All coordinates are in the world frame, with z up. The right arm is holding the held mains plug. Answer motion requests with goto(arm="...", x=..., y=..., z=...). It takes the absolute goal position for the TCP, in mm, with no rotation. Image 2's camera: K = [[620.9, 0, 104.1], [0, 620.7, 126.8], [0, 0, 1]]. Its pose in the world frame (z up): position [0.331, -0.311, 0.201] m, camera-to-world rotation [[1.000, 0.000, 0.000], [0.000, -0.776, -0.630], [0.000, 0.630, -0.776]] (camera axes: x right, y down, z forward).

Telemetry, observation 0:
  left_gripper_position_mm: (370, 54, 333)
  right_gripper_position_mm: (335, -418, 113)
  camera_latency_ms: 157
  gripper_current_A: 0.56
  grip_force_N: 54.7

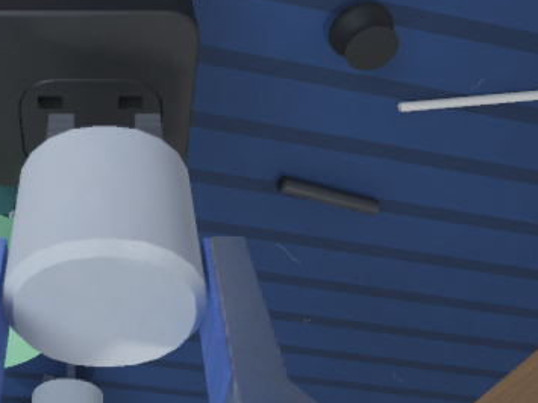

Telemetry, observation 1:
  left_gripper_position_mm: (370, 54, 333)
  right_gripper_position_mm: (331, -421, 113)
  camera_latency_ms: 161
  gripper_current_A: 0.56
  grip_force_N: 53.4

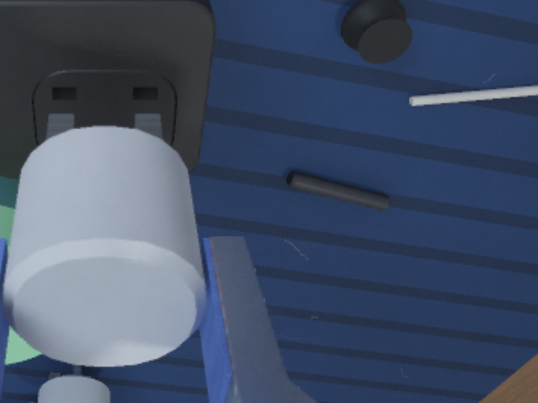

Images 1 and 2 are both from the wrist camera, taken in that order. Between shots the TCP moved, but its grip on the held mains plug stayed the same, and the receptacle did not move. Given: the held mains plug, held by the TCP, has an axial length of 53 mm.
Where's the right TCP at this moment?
(331, -421, 113)
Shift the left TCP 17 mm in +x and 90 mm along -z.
goto(arm="left", x=387, y=54, z=243)
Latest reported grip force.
53.4 N
